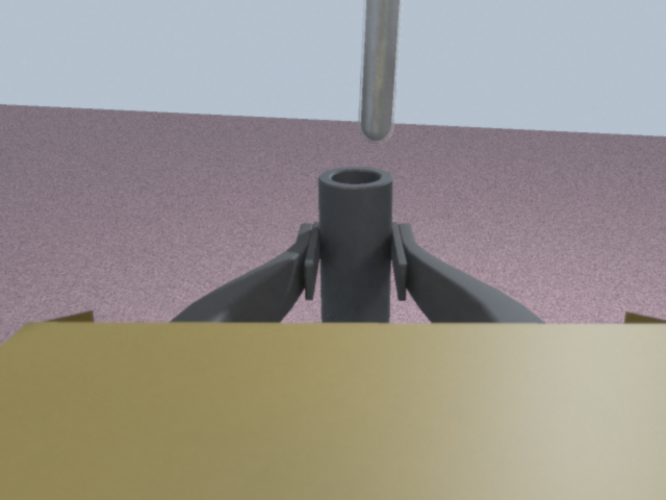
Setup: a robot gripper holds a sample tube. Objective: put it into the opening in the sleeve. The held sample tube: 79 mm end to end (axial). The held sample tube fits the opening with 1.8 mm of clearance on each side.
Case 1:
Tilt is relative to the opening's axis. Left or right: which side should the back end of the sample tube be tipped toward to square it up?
Left
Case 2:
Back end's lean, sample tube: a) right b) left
a
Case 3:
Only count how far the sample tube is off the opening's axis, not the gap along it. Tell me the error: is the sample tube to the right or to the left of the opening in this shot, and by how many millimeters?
To the right, 5 millimeters
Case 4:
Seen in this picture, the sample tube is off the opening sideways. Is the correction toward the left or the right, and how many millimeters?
Toward the left, 5 mm
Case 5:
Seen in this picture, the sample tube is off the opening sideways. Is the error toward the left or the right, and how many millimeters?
Toward the right, 5 mm
